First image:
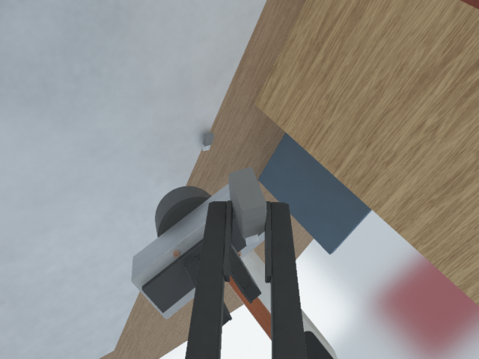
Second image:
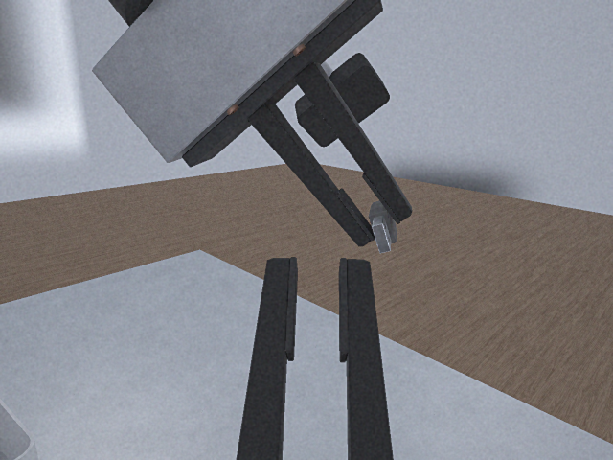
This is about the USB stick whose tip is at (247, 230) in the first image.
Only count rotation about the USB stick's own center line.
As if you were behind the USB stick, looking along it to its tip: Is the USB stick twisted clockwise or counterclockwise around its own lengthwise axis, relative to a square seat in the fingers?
Counterclockwise
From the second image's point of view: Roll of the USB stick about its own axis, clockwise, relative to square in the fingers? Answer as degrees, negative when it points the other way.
20
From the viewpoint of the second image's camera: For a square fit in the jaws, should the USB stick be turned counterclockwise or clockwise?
Counterclockwise
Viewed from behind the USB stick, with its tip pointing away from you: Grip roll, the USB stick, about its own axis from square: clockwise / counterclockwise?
Counterclockwise
